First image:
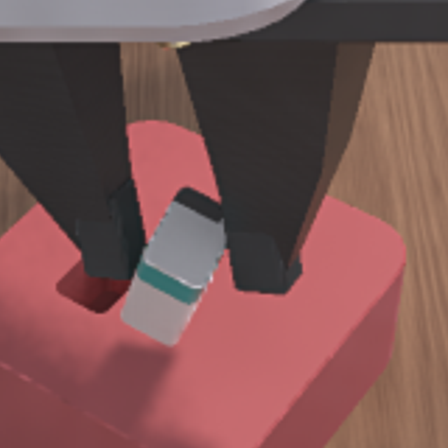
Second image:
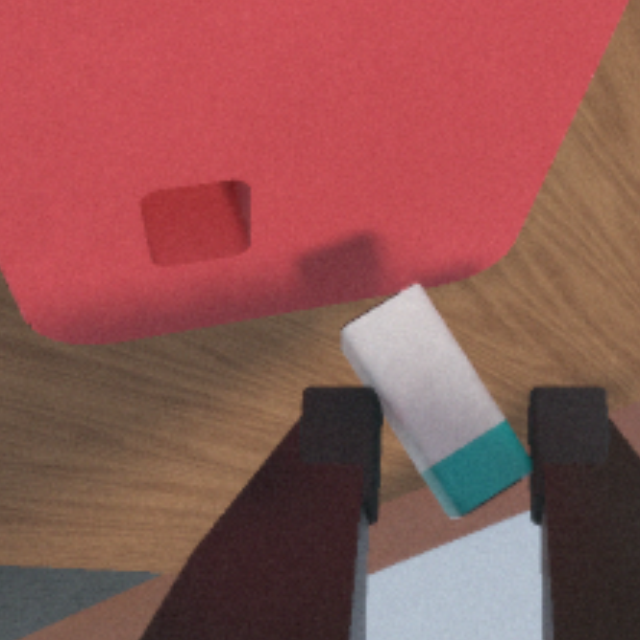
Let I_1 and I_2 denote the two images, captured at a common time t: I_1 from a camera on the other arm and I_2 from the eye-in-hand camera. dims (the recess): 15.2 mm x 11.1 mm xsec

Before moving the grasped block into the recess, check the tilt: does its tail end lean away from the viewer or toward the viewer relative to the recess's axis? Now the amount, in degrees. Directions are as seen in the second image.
Away, 14 deg
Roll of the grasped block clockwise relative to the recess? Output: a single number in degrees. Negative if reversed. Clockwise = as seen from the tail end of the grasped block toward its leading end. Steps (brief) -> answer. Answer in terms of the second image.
Across its leading end, its midline runs from (339, 338) to (414, 293)
Matched to the recess, that would run from (340, 336) to (413, 295)
So it's rolled about 10° anticlockwise
Answer: -10
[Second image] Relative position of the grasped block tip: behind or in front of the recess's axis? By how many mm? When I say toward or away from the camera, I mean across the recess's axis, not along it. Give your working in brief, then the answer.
The second image: leading end at (377, 315), recess at (198, 225)
The first image: leading end at (165, 298), recess at (103, 275)
Let g be the gap along the axis, d the offset away from the second image's camera, and s the offset to the right in the second image
s ≈ 16.2 mm
In the second image it looks 13.4 mm out along the axis: 0.86 g + 0.51 d - 0.04 s = 13.4
In the first image it looks -4.1 mm out along the axis: 0.67 g - 0.64 d - 0.37 s = -4.1
Solving: g = 11.2 mm, d = 8.7 mm
Answer: Behind, 8.7 mm
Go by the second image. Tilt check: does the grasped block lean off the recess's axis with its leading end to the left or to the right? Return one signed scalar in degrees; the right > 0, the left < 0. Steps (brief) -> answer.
Leading end at (377, 315)
20 mm back along its center line: (471, 462)
If it were straight, that would be at (425, 477)
The difference has a component of 52.2 px to the right
At about 8.88 px/mm, that's 52.2 / 8.88 = 5.9 mm
Its tail end leans asin(5.9 / 20) = 17° that way, so its leading end points to the left
Answer: -17
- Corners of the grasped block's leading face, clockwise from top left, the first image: (157, 247), (212, 277), (173, 350), (116, 319)
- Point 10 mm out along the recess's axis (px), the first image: (101, 235)
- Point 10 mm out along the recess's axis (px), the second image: (220, 308)
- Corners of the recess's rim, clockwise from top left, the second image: (137, 192), (250, 177), (251, 253), (152, 269)
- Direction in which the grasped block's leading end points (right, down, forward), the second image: [-0.54, -0.84, -0.03]
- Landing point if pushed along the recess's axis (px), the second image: (352, 231)
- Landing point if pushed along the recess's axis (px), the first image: (165, 343)
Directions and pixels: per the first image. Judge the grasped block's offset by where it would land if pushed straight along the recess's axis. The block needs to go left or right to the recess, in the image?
Left
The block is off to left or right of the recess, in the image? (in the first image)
Right
